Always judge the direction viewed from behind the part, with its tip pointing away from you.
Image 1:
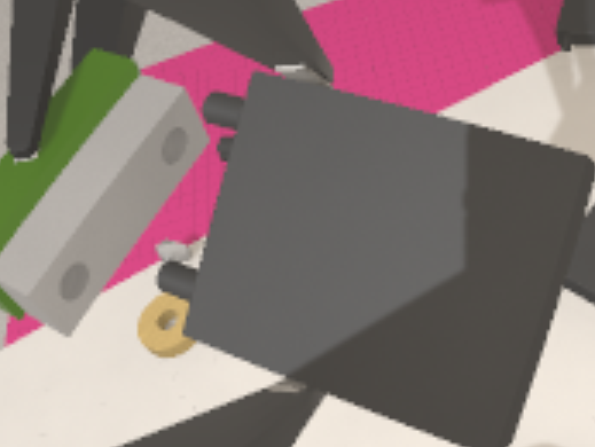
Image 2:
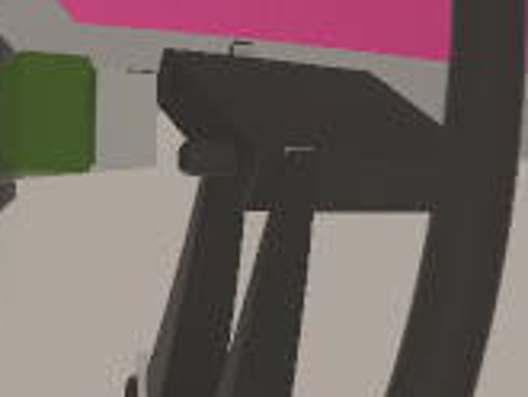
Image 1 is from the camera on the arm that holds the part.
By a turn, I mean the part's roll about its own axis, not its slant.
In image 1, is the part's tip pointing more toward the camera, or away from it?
Away
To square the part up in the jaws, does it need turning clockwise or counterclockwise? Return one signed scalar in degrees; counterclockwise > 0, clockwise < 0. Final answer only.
1
